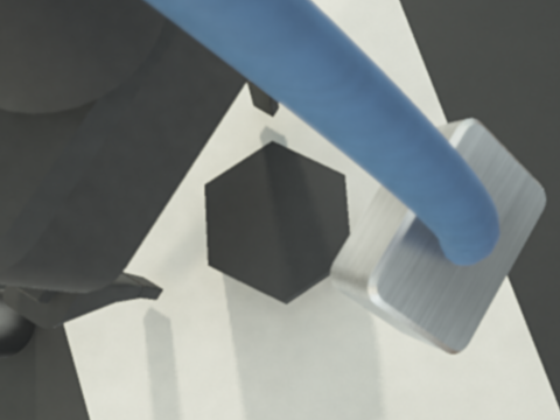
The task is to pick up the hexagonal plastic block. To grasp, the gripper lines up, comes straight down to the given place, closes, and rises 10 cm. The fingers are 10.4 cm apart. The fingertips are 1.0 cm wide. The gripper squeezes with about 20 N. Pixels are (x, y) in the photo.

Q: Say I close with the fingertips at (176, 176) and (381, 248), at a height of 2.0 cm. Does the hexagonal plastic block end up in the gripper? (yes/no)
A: yes
